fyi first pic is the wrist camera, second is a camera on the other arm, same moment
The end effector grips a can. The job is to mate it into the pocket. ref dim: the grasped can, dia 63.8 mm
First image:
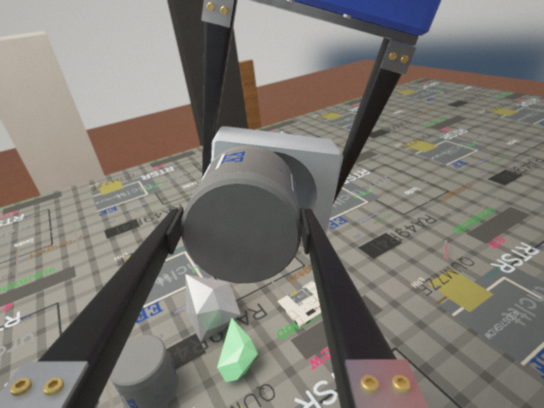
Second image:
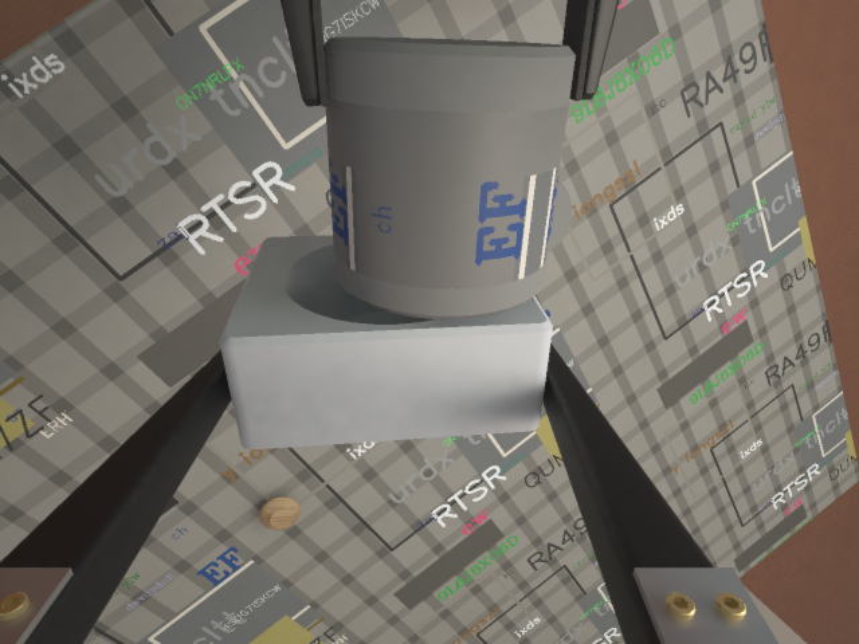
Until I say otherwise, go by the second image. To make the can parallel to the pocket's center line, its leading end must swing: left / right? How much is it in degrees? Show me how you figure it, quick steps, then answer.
Leading end at (439, 274)
50 mm back along its center line: (446, 101)
If it were straight, that would be at (442, 102)
The difference has a component of 4.0 px right
At about 3.75 px/mm, that's 4.0 / 3.75 = 1.1 mm
Its rear end leans asin(1.1 / 50) = 1° that way, so its leading end points left
Answer: right, 1°

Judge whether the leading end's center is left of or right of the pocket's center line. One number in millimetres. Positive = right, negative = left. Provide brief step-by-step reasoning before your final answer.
Leading end at (439, 274), pocket at (390, 273)
Gap along the axis ≈ 1.0 mm
Pushed straight in, it lands at (439, 277)
Its miss has a component of 48.3 px right
Scale that way ≈ 3.19 px/mm
Offset = 48.3 / 3.19 = 15.1 mm
Answer: 15.1

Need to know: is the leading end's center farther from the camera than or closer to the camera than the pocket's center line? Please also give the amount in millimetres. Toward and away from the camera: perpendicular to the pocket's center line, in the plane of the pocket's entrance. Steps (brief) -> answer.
The second image: leading end at (439, 274), pocket at (390, 273)
The first image: leading end at (249, 189), pocket at (269, 197)
Let g be the gap along the axis, d the offset away from the second image's camera, and s the offset to the right in the second image
s ≈ 15.1 mm
In the second image it looks -0.7 mm out along the axis: 0.91 g + 0.4 d - 0.02 s = -0.7
In the first image it looks -5.6 mm out along the axis: 0.39 g + 0.9 d - 0.2 s = -5.6
Solving: g = 1.0 mm, d = -3.3 mm
Answer: closer, 3.3 mm
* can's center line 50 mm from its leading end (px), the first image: (243, 223)
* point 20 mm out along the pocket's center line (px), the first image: (270, 209)
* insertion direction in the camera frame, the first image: [-0.01, -0.42, 0.91]
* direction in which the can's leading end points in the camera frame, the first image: [0.01, -0.43, 0.90]
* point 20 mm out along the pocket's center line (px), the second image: (389, 211)
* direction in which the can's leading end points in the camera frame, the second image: [-0.03, 0.88, 0.48]
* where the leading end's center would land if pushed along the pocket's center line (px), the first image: (249, 189)

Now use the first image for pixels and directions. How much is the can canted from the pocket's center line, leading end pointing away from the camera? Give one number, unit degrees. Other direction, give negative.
-1
